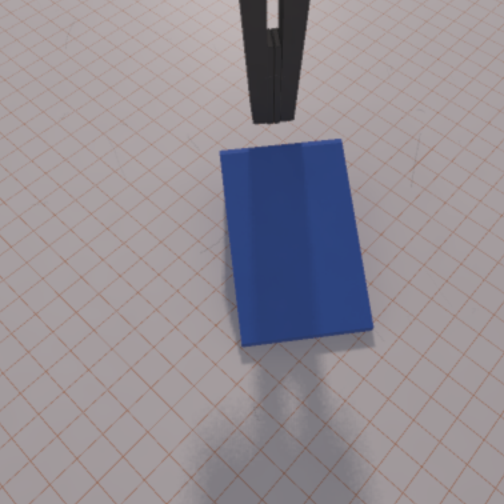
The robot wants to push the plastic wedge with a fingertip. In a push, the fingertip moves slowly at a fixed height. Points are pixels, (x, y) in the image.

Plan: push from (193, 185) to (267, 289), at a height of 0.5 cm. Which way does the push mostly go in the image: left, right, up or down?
down

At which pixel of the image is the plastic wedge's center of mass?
(289, 223)

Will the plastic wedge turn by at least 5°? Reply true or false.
true
